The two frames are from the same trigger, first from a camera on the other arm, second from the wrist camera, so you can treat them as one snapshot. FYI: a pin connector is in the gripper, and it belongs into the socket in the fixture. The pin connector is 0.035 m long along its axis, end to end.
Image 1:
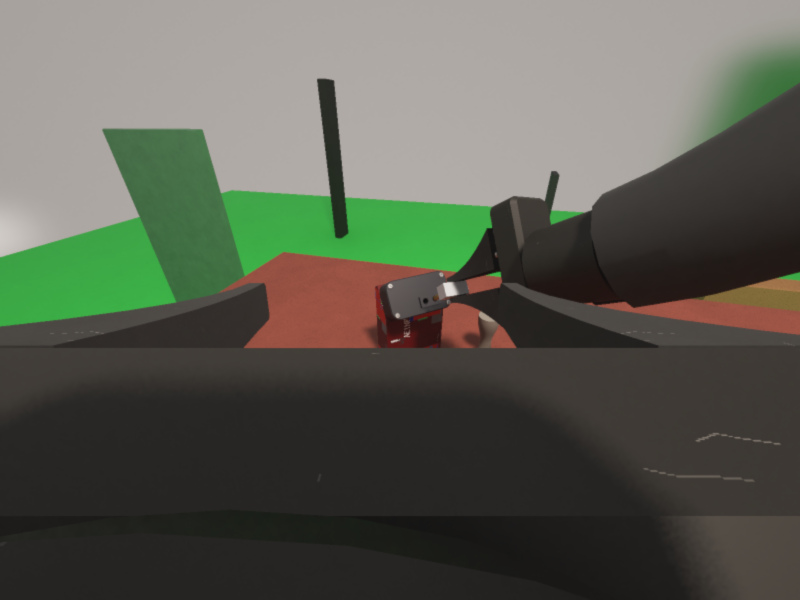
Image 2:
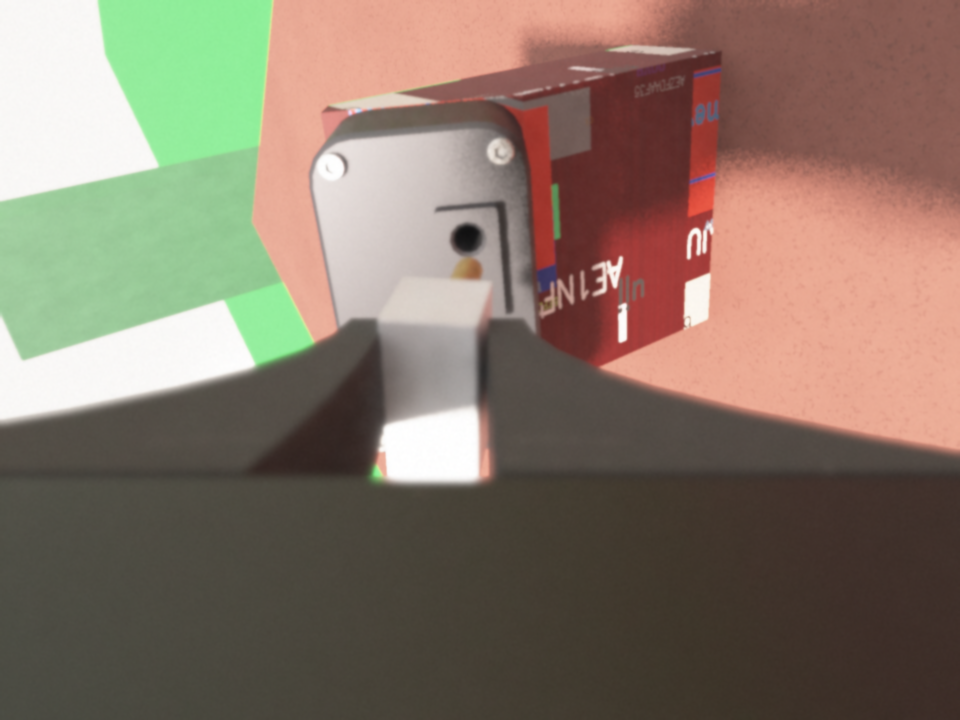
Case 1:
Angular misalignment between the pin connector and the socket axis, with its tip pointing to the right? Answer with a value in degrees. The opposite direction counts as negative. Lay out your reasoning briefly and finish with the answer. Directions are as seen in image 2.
Tip at [469, 302]
30 mm back along its center line: [436, 388]
If it were straight, that would be at [466, 389]
The difference has a component of 30.3 px to the left
At about 7.12 px/mm, that's 30.3 / 7.12 = 4.3 mm
Its tail end leans asin(4.3 / 30) = 8° that way, so its tip points to the right
=> 8

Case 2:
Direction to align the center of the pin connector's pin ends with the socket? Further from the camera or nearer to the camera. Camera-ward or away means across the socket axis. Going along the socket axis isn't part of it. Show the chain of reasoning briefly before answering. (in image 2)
Image 2: tip at [469, 302], socket at [471, 268]
Image 1: tip at [440, 297], socket at [430, 299]
Let g be the gap along the axis, d the offset away from image 2's camera, and s the offset to the right in image 2
s ≈ -0.1 mm
In image 2 it looks 5.8 mm out along the axis: 0.37 g + 0.93 d = 5.8
In image 1 it looks 10.4 mm out along the axis: 0.44 g - 0.89 d - 0.1 s = 10.4
Solving: g = 20.1 mm, d = -1.7 mm
=> Further

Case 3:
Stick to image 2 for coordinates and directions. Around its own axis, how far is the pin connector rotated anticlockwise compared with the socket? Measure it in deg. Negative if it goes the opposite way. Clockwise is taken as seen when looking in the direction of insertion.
-5
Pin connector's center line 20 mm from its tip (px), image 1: [449, 292]
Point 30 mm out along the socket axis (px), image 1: [443, 296]
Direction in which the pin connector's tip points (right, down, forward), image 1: [-0.32, 0.24, 0.92]
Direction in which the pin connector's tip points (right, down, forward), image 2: [0.14, -0.47, 0.87]
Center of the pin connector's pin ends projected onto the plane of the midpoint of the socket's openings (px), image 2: [470, 260]
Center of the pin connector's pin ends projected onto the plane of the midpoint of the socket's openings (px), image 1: [431, 299]
